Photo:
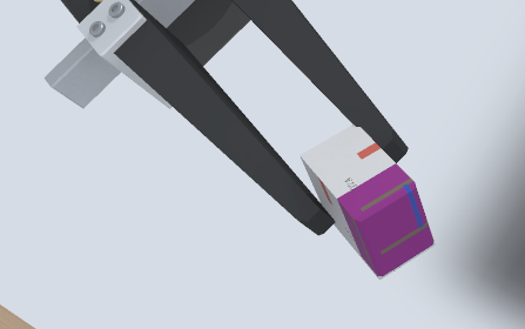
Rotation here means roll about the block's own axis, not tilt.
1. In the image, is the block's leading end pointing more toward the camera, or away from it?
Toward
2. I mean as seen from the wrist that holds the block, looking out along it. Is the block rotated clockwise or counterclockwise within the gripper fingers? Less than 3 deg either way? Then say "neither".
Counterclockwise
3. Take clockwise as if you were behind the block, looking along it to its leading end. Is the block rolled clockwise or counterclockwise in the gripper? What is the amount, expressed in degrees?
Counterclockwise, 18 deg
